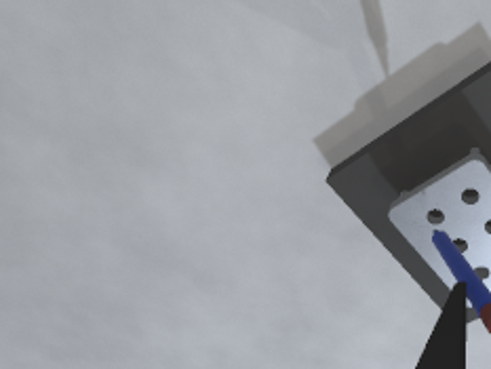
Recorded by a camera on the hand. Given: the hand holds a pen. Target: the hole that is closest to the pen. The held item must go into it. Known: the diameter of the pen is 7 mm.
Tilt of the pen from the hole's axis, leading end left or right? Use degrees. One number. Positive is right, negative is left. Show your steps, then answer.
Leading end at [434, 229]
50 mm back along its center line: [460, 268]
If it were straight, that would be at [425, 303]
The difference has a component of 30.6 px right
At about 2.78 px/mm, that's 30.6 / 2.78 = 11.0 mm
Its back end leans asin(11.0 / 50) = 13° that way, so its leading end points left
Answer: -13
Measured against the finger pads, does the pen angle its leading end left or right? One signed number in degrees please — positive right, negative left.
-15
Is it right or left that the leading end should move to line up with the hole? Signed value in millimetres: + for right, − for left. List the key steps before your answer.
Leading end at [434, 229], hole at [435, 217]
Gap along the axis ≈ 10.2 mm
Pushed straight in, it lands at [435, 217]
Its miss has a component of 0.2 px right
Scale that way ≈ 2.19 px/mm
Offset = 0.2 / 2.19 = 0.1 mm
Answer: -0.1
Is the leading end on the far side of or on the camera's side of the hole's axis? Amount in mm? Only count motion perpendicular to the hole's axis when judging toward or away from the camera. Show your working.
Leading end at [434, 229], hole at [435, 217]
Gap along the axis ≈ 10.2 mm
Pushed straight in, it lands at [435, 217]
Its miss has a component of 0.8 px away from the camera
Scale that way ≈ 1.87 px/mm
Offset = 0.8 / 1.87 = 0.4 mm
Answer: Far side, 0.4 mm
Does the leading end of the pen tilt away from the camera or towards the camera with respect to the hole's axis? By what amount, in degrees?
Away, 18 degrees
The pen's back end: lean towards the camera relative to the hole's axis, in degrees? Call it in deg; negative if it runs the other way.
18
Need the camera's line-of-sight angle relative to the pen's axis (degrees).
19 degrees
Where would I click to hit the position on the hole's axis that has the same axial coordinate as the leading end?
[434, 228]
